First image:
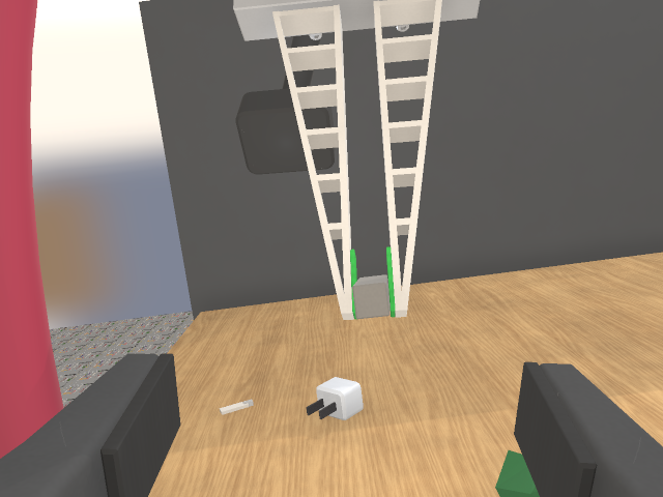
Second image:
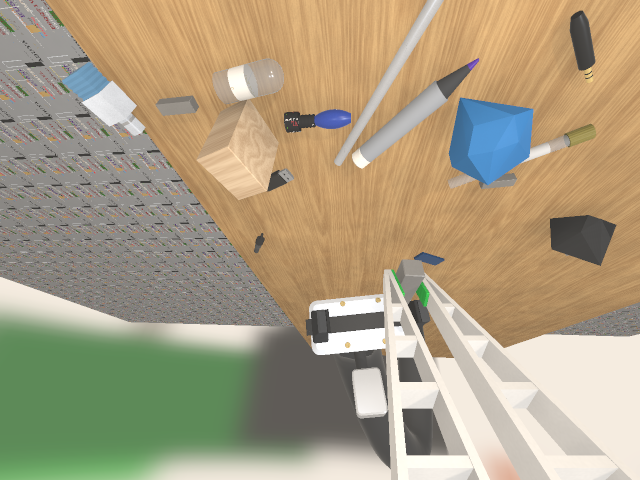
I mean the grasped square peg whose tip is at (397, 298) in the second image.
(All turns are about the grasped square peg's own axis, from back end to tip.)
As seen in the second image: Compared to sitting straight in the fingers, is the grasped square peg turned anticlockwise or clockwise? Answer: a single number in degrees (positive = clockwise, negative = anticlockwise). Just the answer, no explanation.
3

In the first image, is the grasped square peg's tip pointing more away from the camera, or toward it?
Toward

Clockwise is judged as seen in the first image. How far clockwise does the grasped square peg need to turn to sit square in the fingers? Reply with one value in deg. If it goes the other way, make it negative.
3

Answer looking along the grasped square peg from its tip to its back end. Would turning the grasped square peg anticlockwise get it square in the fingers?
No

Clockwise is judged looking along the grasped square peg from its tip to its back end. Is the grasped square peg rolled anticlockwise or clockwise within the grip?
Anticlockwise
